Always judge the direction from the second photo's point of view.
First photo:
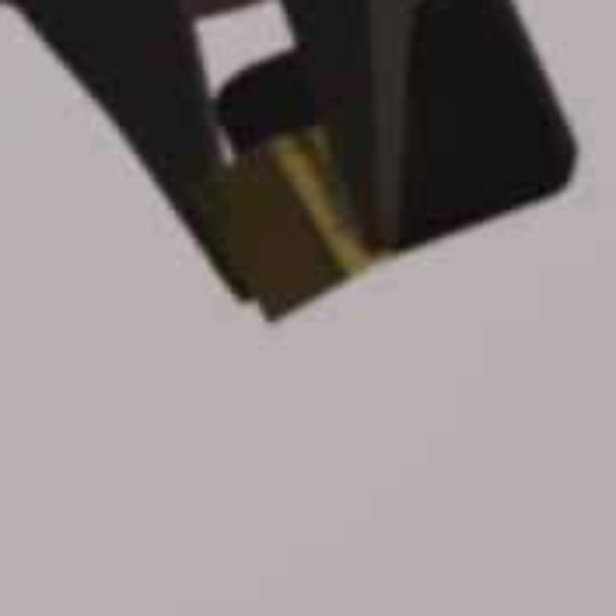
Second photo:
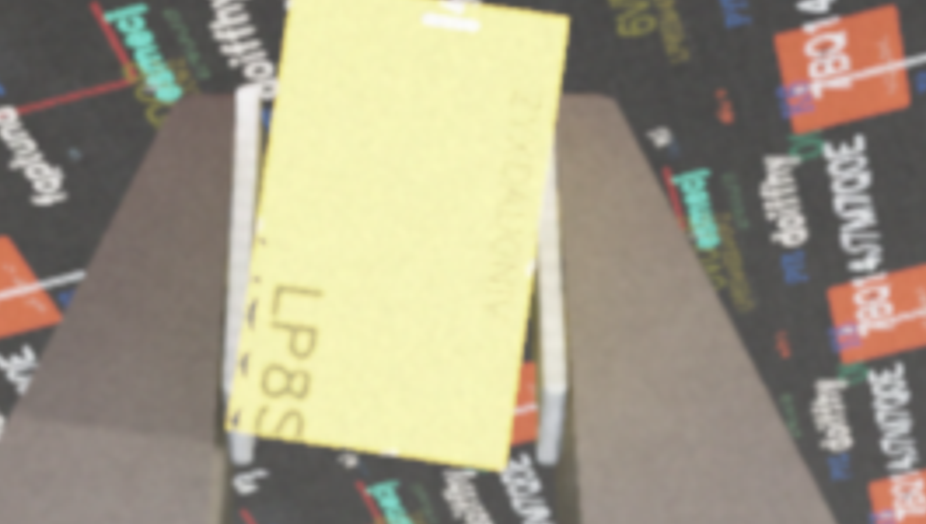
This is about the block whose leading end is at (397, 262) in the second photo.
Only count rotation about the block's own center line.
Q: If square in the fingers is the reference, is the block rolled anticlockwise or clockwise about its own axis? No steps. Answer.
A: Clockwise

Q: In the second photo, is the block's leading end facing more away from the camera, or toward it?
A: Away

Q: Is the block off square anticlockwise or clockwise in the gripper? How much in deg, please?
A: Clockwise, 8.3°
